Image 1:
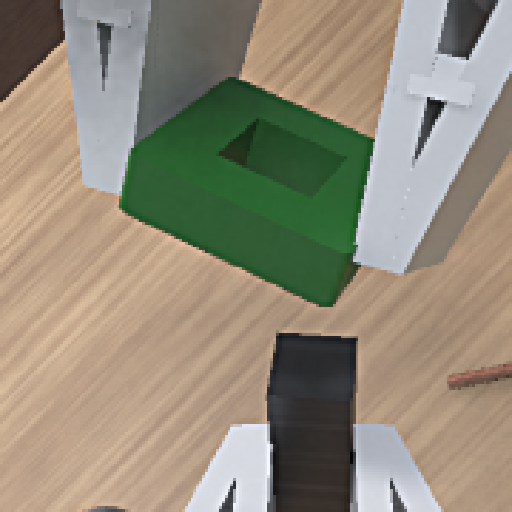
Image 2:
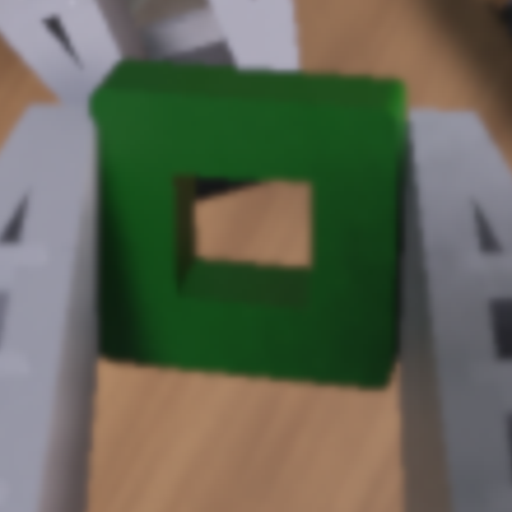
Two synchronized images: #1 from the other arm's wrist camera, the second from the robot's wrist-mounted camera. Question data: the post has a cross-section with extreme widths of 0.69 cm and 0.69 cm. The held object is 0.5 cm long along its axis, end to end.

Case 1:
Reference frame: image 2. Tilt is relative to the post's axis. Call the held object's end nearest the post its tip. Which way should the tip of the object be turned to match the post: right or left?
Left

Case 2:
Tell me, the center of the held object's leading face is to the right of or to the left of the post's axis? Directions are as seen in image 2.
right

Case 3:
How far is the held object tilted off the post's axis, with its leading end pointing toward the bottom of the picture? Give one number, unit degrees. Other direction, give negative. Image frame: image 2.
-13.9

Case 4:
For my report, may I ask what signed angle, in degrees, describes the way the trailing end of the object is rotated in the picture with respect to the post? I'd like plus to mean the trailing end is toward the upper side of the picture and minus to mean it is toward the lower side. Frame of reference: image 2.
-13.9°

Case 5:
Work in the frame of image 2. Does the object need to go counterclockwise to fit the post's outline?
Yes

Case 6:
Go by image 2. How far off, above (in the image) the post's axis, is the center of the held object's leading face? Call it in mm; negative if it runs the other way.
-1

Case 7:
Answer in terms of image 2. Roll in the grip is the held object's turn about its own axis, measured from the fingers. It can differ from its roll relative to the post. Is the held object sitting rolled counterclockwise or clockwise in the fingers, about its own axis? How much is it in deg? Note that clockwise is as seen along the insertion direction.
1.5° counterclockwise
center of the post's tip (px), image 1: (313, 365)
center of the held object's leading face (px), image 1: (267, 211)
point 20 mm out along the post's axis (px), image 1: (310, 178)
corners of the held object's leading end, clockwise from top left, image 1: (113, 211), (217, 127), (401, 210), (328, 314)
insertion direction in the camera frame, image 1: [0.01, 0.70, 0.71]
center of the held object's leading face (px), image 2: (259, 203)
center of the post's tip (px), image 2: (203, 146)
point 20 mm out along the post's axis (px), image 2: (191, 210)
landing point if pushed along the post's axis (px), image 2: (260, 154)
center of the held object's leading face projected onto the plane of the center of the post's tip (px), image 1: (275, 348)
